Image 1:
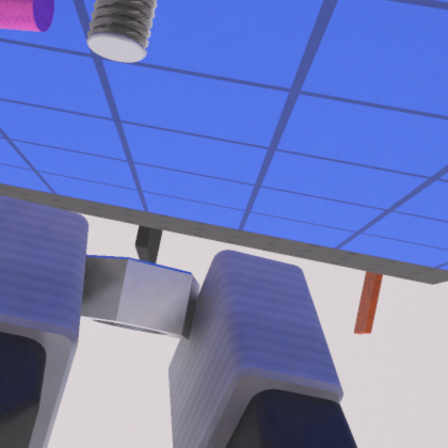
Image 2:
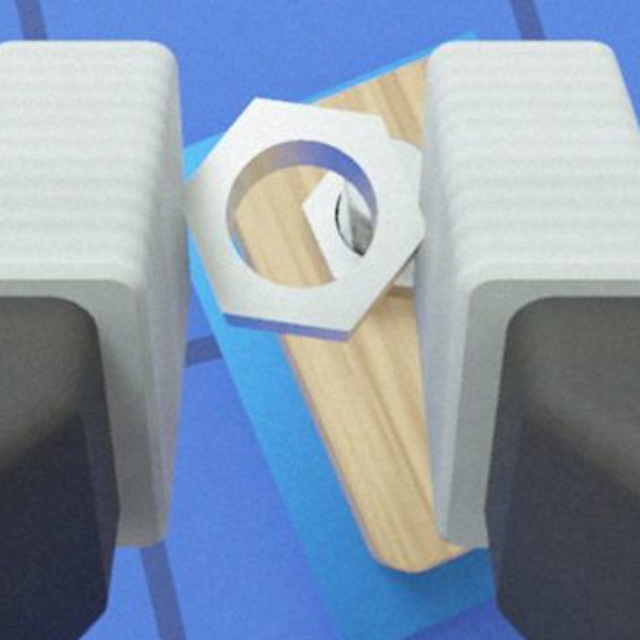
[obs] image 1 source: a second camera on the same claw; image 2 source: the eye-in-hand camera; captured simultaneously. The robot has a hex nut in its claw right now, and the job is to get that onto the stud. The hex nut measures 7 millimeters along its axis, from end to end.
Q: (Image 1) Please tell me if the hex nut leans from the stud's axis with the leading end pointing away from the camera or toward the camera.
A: Away
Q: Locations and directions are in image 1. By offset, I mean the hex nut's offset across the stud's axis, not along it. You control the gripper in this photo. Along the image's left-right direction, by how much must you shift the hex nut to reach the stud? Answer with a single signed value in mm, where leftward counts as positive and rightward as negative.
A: +9 mm
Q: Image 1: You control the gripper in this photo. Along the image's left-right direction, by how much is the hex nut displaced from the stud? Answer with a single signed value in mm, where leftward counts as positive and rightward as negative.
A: -9 mm
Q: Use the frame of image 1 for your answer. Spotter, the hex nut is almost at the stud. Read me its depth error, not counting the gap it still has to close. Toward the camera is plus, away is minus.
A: +10 mm
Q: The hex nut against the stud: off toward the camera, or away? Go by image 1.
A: toward the camera
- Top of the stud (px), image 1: [115, 50]
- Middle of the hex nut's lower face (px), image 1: [141, 268]
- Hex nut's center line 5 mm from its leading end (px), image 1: [133, 311]
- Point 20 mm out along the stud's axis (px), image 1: [82, 202]
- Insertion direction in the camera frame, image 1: [0.21, -0.98, 0.03]
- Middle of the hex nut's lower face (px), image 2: [302, 234]
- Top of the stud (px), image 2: [390, 180]
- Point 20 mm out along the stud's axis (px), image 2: [407, 106]
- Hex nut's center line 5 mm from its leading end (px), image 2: [302, 219]
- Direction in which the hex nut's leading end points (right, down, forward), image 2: [0.01, 0.20, 0.98]
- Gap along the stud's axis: 28 mm
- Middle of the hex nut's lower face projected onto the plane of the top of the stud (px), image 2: [302, 308]
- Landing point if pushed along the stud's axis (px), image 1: [191, 32]
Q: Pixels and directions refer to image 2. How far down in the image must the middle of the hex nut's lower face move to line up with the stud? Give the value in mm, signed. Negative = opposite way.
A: -11
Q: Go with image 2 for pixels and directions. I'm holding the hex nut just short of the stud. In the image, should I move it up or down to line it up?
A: up
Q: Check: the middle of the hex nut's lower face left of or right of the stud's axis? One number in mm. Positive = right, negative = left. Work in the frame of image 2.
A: -7
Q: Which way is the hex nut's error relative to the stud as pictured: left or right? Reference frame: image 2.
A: Left
